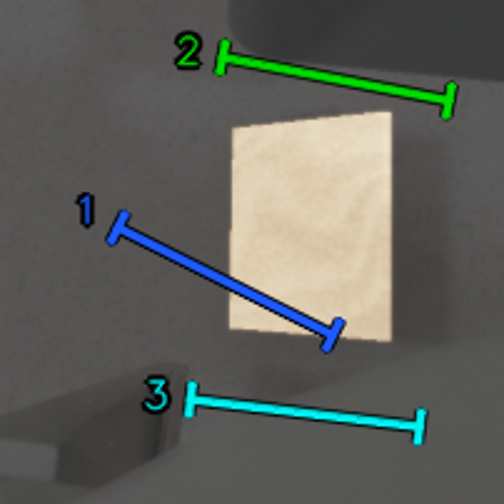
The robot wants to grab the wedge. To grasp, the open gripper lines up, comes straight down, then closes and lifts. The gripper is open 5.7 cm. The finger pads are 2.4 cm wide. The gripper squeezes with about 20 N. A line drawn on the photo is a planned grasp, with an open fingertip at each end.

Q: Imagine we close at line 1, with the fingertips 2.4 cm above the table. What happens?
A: A finger hits the wedge on the way in.
